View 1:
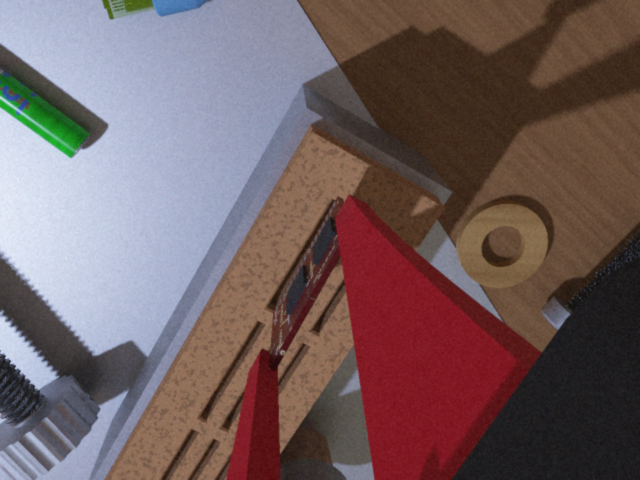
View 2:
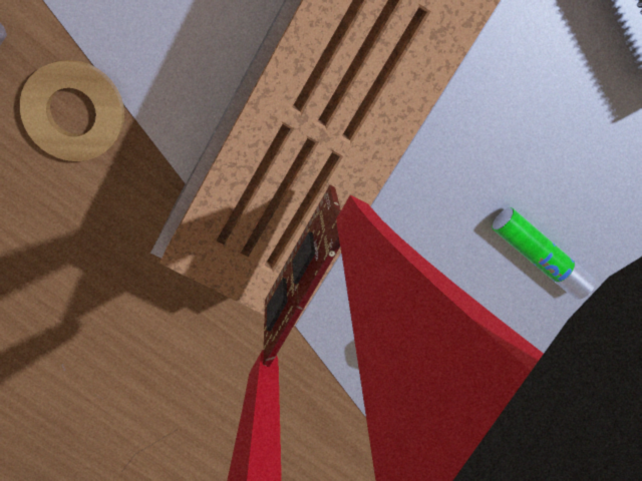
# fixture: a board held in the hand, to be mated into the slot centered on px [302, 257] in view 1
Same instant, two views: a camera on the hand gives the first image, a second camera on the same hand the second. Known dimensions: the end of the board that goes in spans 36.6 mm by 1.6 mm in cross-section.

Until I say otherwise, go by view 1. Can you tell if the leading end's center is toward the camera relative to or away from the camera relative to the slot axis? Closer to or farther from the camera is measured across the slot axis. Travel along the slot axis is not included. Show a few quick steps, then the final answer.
View 1: leading end at (307, 257), slot at (302, 257)
View 2: leading end at (298, 244), slot at (301, 213)
Let g be the gap along the axis, d the offset away from view 1's camera, and s the offset to the right in view 1
s ≈ 1.2 mm
In view 1 it looks 0.0 mm out along the axis: 0.37 g + 0.93 d - 0.01 s = 0.0
In view 2 it looks 8.2 mm out along the axis: 0.31 g - 0.95 d + 0.01 s = 8.2
Solving: g = 11.9 mm, d = -4.7 mm
Final answer: toward
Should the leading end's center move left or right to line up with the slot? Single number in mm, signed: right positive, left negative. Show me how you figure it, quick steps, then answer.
Leading end at (307, 257), slot at (302, 257)
Gap along the axis ≈ 11.7 mm
Pushed straight in, it lands at (305, 241)
Its miss has a component of 4.2 px right
Scale that way ≈ 3.57 px/mm
Offset = 4.2 / 3.57 = 1.2 mm
Final answer: -1.2
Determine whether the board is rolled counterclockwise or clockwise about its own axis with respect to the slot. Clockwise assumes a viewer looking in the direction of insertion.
counterclockwise
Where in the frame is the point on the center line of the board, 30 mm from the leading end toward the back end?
(309, 301)
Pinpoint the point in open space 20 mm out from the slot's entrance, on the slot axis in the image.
(304, 286)
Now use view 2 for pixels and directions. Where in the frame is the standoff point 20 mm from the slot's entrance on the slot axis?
(302, 238)
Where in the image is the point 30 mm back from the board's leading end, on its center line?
(303, 299)
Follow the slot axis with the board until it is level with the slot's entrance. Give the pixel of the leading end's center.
(298, 229)
